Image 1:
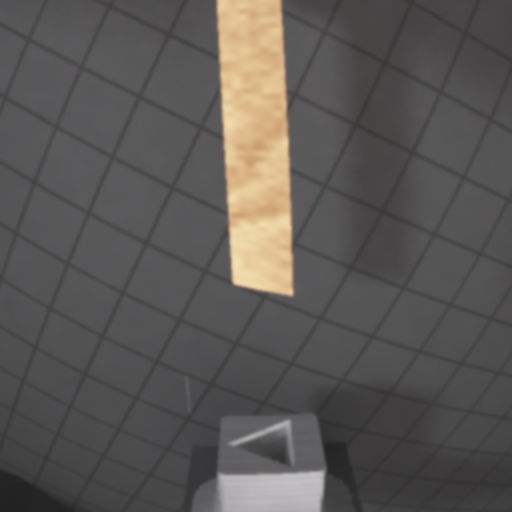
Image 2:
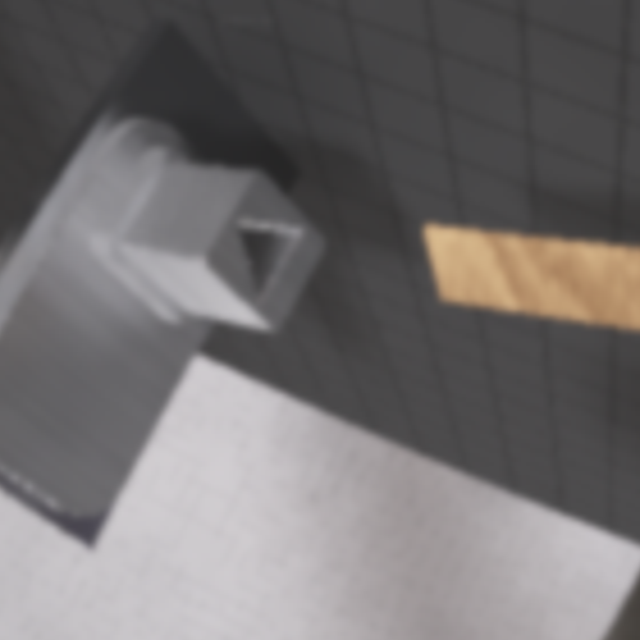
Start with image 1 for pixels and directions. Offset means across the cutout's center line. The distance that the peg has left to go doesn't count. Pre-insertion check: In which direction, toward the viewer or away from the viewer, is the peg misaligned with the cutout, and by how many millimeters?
Away from the viewer, 4.3 mm
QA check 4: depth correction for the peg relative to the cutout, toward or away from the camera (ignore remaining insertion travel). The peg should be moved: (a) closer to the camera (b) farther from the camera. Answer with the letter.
a
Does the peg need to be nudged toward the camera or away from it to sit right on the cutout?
Toward it
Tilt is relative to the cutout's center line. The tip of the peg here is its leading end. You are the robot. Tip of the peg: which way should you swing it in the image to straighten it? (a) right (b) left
b
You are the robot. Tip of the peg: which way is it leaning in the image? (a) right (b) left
a
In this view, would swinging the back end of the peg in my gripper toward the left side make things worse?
Yes
